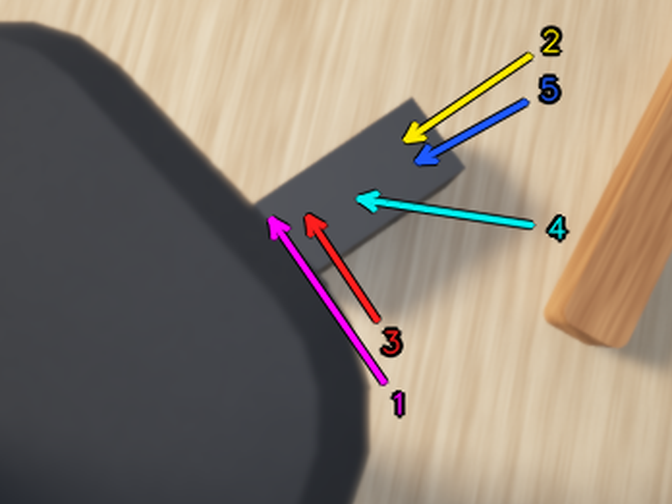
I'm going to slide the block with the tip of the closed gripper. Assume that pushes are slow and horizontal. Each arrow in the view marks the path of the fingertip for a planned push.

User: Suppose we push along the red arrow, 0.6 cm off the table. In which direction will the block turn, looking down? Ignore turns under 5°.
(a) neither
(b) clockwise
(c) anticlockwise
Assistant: b
